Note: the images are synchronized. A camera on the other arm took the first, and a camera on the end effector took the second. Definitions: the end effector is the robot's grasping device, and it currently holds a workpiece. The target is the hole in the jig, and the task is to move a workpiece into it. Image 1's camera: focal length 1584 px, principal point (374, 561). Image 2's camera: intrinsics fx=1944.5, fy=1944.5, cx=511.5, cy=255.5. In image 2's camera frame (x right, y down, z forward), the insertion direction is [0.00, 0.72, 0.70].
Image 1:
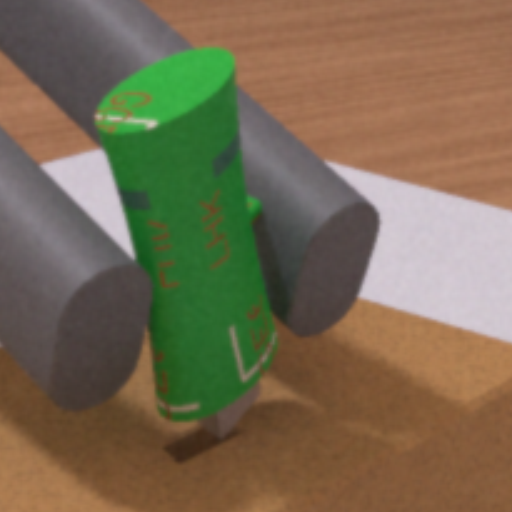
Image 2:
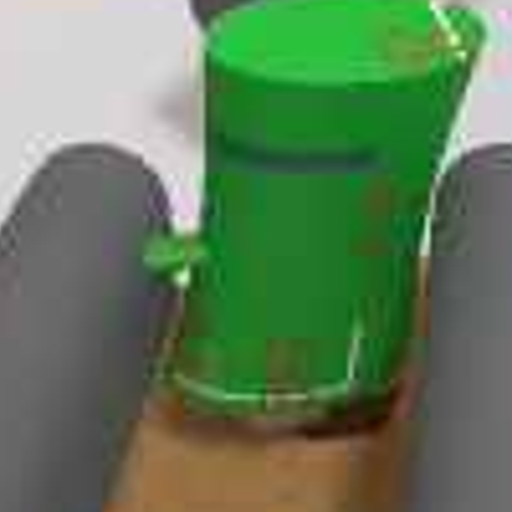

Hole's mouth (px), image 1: (197, 440)
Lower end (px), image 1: (226, 414)
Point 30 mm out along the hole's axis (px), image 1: (189, 208)
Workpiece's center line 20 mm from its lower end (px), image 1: (201, 276)
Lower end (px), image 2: (282, 409)
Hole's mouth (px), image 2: (343, 413)
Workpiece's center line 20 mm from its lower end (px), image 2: (309, 253)
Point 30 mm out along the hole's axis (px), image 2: (321, 175)
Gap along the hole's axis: 1.6 mm
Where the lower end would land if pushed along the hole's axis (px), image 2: (284, 420)
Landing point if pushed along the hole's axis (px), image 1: (226, 425)

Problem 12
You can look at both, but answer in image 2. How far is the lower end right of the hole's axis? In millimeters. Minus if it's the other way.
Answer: -5.6

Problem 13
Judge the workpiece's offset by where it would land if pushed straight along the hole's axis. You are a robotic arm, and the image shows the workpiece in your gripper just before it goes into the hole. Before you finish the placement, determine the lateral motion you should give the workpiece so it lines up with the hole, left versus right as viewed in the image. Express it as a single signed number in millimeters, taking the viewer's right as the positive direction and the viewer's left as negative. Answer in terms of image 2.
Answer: +5.6 mm

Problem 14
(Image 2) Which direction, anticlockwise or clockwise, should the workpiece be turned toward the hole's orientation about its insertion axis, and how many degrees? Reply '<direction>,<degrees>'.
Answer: clockwise,12

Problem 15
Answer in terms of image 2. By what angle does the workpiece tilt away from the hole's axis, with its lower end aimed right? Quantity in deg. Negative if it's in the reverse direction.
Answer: -11

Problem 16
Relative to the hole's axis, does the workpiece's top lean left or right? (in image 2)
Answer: Right
